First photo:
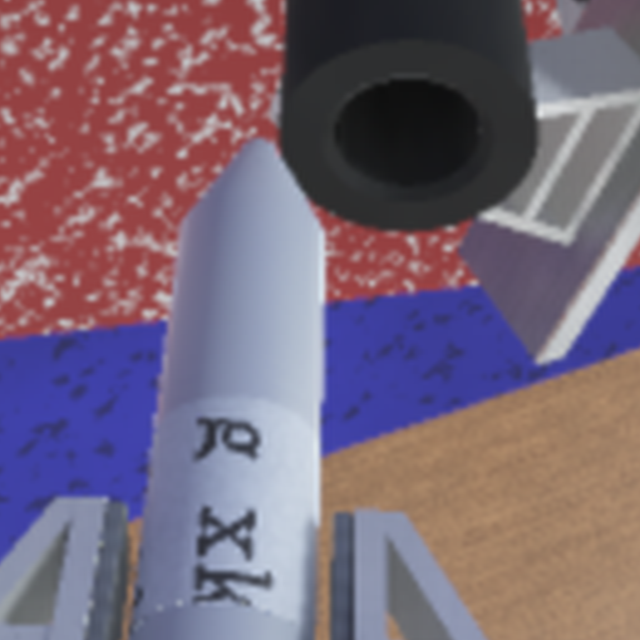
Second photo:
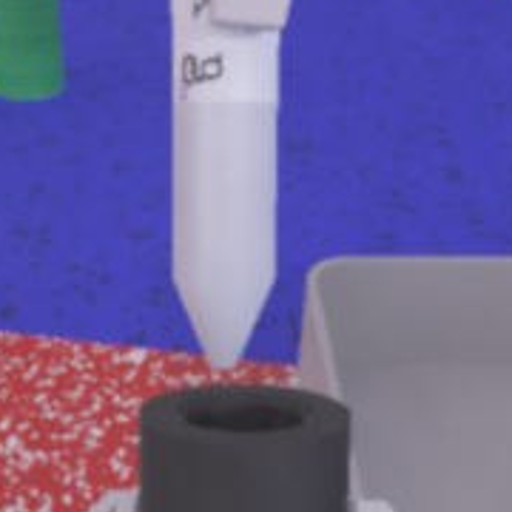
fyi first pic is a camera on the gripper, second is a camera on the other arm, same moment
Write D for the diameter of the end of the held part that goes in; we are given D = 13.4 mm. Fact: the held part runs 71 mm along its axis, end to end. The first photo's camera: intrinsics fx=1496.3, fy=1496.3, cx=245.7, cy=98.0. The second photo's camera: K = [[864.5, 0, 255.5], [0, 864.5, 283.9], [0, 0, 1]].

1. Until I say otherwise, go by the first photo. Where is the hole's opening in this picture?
(407, 141)
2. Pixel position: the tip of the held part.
(258, 151)
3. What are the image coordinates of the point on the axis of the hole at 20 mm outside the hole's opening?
(413, 295)
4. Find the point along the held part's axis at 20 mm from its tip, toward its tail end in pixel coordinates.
(246, 307)
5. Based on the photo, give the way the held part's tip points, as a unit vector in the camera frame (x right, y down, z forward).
[0.06, -0.66, 0.75]
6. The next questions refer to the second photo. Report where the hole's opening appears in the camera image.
(245, 410)
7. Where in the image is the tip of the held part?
(223, 365)
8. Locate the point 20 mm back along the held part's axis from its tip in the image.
(224, 218)
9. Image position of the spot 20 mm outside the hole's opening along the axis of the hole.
(248, 243)
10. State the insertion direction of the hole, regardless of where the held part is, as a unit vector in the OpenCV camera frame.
[-0.02, 0.99, 0.14]
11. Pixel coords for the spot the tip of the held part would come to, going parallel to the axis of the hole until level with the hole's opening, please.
(222, 380)
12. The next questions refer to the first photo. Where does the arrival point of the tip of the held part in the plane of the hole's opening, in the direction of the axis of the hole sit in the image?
(259, 137)
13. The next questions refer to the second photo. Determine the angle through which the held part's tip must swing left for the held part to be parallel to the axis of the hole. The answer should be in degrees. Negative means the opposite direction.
0
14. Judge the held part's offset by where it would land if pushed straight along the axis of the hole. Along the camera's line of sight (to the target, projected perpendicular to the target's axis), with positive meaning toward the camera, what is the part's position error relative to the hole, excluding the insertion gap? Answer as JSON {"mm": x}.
{"mm": -14}
